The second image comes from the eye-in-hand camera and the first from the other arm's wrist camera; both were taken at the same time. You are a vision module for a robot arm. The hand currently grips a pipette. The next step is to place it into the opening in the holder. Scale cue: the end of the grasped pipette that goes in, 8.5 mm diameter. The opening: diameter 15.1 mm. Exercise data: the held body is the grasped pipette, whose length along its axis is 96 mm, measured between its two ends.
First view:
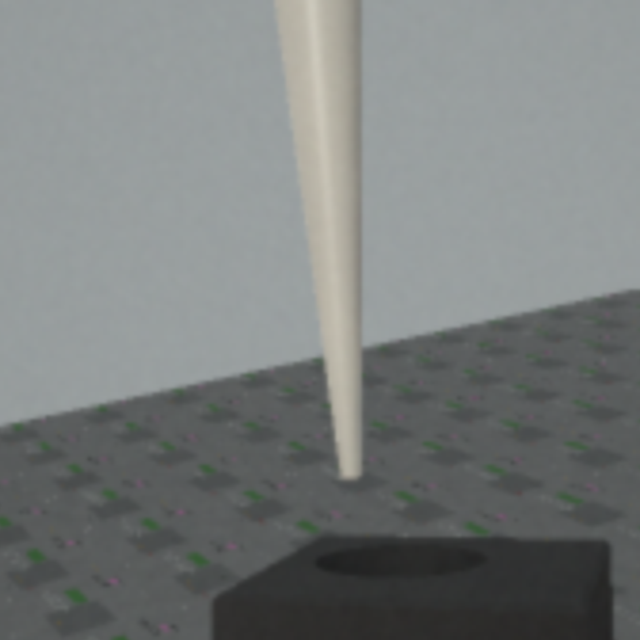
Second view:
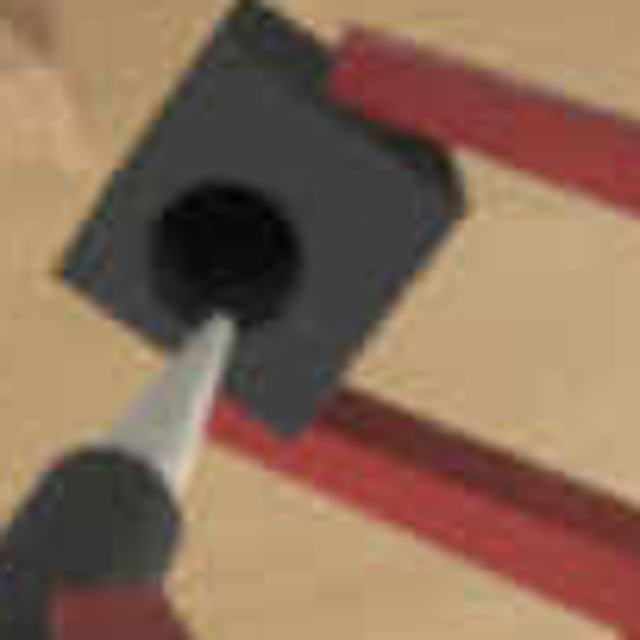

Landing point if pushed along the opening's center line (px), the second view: [226, 304]
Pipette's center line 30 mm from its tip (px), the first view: [327, 136]
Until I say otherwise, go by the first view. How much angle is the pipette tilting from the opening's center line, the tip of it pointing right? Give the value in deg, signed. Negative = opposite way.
2.4
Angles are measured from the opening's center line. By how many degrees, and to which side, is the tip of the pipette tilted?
2.4° to the right
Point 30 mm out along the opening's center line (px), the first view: [389, 216]
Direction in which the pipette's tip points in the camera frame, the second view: [0.30, -0.12, 0.95]
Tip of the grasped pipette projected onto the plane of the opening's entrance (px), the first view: [353, 565]
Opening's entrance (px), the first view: [400, 559]
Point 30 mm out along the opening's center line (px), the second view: [200, 347]
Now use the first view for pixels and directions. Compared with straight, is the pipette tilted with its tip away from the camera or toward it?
It's tilted with its tip toward the camera.
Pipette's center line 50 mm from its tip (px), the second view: [99, 530]
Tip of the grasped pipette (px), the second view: [221, 325]
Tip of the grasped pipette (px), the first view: [351, 477]
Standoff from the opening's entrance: 7 mm
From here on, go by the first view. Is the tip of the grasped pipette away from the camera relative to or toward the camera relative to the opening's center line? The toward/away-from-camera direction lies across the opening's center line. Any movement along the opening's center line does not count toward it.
Toward
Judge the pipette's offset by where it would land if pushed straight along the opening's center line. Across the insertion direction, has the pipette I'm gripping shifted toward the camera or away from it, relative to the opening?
It has shifted toward the camera.
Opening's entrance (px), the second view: [223, 259]
